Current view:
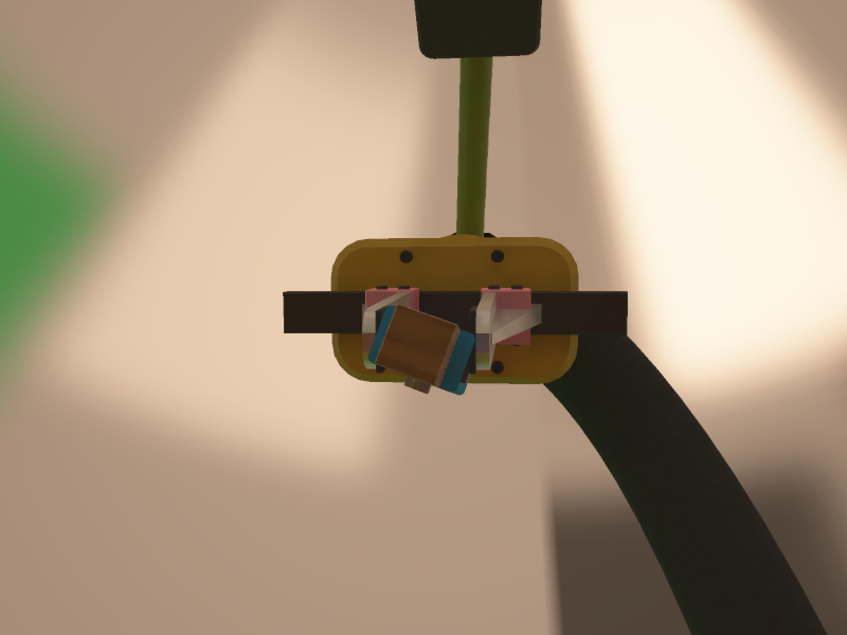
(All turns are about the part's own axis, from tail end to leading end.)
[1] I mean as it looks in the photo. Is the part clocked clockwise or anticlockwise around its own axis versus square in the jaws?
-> clockwise

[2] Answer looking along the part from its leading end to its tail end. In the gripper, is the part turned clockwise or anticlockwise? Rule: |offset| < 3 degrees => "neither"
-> clockwise

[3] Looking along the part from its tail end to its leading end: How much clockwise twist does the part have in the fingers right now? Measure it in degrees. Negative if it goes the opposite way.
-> -20
